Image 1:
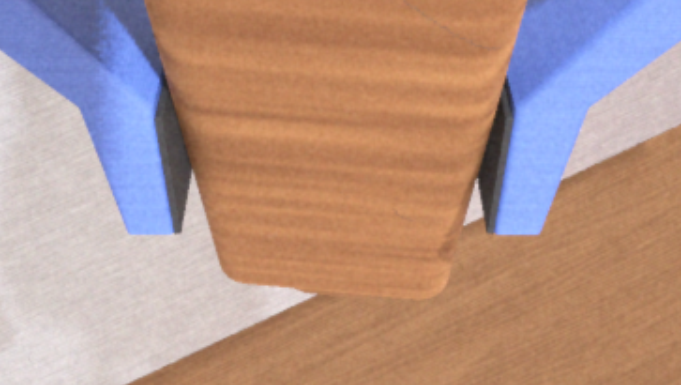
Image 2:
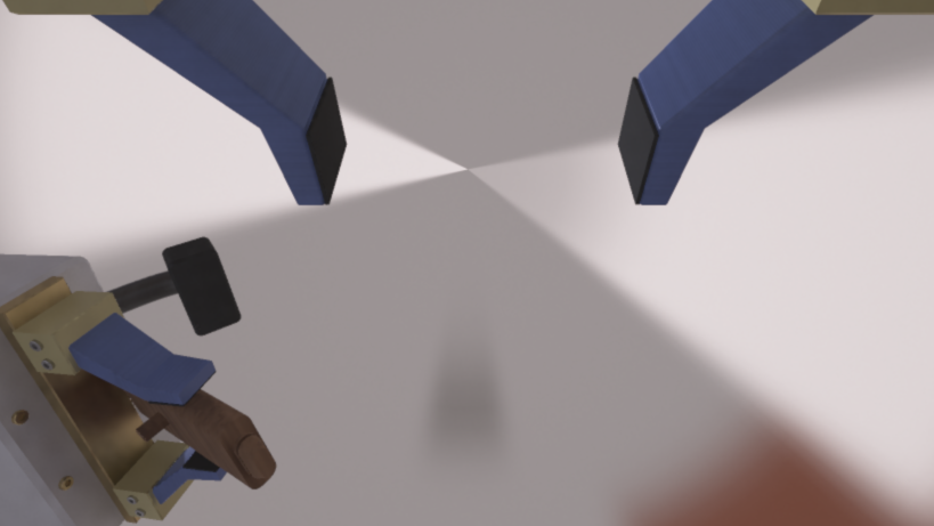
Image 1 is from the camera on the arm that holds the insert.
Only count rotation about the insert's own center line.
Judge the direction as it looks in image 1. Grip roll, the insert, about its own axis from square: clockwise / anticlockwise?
Clockwise
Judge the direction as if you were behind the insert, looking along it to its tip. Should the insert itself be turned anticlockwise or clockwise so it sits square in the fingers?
Anticlockwise
